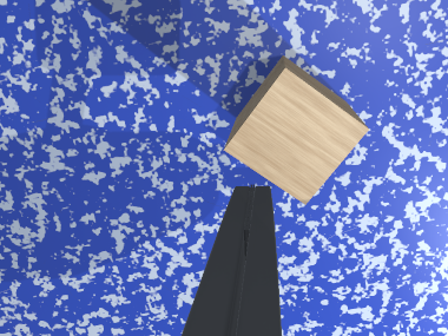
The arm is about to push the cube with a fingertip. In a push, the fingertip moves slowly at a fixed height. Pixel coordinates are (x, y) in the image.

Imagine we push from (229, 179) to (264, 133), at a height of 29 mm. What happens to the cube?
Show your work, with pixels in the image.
In the image, it goes mostly up.
The center of mass is at (293, 122). Projected to the push's height, it's at (293, 127).
The push's line passes left of the center of mass.
Pushing up, left of the center of mass, turns it clockwise.
Answer: It slides, and turns clockwise by about 20° (seen from above).
